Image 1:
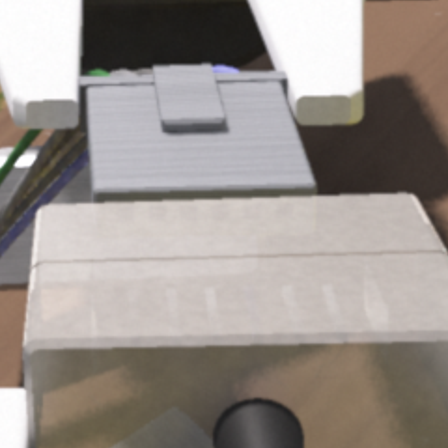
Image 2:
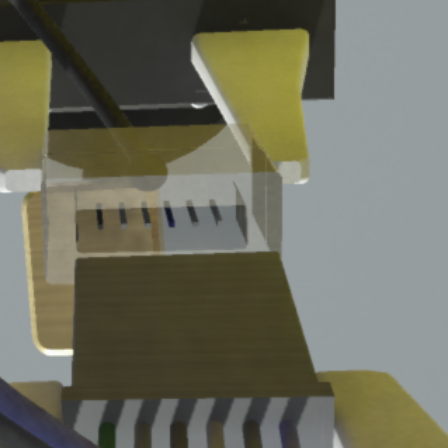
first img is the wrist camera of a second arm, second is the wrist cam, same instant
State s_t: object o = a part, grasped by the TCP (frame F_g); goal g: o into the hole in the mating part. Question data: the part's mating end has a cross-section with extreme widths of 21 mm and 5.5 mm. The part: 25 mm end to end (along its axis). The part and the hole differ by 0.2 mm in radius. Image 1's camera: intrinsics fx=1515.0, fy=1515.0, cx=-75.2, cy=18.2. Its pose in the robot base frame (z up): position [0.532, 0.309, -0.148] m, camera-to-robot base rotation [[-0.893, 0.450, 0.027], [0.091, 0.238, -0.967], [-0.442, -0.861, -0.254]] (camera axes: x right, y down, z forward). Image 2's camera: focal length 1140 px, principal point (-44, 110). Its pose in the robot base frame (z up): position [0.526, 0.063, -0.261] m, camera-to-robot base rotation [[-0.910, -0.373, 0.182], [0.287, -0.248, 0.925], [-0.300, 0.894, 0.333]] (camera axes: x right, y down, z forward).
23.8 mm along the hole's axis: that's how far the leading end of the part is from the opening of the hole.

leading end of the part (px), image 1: (204, 212)
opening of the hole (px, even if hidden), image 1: (227, 282)
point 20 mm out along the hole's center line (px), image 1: (209, 192)
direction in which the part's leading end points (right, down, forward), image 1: [-0.07, 0.39, -0.92]
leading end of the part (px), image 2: (176, 275)
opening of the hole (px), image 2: (161, 229)
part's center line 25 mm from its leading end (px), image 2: (196, 427)
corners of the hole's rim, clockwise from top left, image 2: (74, 209), (247, 204), (247, 249), (76, 253)
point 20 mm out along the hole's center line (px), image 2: (176, 292)
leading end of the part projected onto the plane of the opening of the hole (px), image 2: (158, 203)
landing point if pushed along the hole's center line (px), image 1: (225, 323)
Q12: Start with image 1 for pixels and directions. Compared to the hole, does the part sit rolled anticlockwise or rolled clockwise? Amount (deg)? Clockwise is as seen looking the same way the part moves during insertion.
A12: anticlockwise, 1.5 deg
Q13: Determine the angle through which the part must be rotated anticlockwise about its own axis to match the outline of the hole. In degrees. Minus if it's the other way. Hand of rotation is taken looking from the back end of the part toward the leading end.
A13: -1.5
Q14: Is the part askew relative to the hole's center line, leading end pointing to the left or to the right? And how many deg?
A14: right, 0.4 deg
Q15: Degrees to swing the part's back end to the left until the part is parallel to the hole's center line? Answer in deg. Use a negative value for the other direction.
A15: -0.4
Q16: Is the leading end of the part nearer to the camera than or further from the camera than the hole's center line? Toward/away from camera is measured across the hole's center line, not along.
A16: further
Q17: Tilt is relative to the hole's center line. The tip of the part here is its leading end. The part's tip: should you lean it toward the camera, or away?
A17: toward
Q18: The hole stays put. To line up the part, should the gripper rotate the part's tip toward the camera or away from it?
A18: Rotate the tip 8.4° toward the camera.
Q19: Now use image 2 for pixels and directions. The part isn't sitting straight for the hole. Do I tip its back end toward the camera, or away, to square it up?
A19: Toward
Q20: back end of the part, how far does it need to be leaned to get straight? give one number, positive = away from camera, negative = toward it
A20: -7.8°
